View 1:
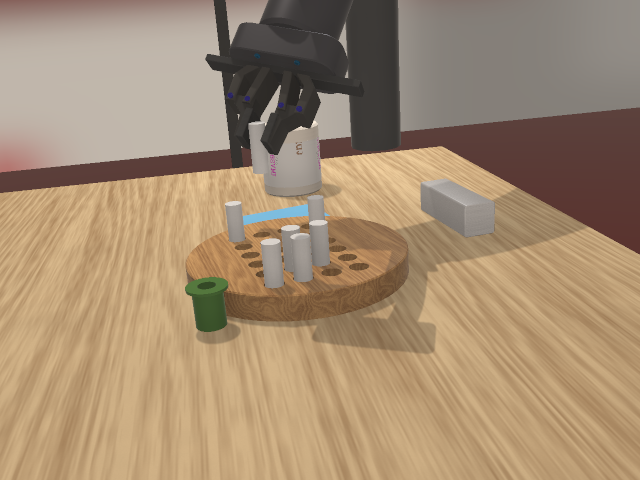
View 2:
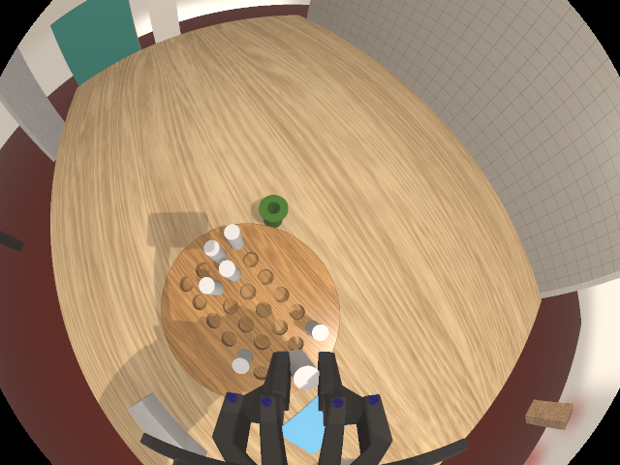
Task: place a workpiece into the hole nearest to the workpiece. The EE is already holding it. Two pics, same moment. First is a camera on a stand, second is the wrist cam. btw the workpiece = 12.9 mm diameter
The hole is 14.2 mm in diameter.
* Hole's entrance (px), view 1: (261, 234)
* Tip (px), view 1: (261, 171)
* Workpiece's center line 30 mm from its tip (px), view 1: (257, 134)
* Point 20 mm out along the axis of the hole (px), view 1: (259, 211)
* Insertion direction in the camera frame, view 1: [0.07, 0.94, 0.33]
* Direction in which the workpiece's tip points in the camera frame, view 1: [0.07, 0.94, 0.33]
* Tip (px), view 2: (297, 358)
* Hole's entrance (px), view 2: (295, 343)
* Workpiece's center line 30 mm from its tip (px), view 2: (304, 372)
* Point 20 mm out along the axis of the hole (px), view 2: (298, 348)
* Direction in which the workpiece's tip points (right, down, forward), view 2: [-0.18, 0.32, 0.93]
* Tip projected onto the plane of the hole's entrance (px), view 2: (289, 343)
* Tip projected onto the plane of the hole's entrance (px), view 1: (267, 235)
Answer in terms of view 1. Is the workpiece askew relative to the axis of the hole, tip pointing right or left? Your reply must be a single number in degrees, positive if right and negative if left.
0
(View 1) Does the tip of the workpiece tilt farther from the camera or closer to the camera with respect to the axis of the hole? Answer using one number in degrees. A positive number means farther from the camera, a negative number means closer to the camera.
0
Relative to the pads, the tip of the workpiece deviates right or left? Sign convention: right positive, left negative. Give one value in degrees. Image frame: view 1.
10
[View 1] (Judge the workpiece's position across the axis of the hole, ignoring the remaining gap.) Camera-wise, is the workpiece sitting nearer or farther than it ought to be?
nearer
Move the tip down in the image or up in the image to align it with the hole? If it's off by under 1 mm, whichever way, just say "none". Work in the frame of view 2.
none
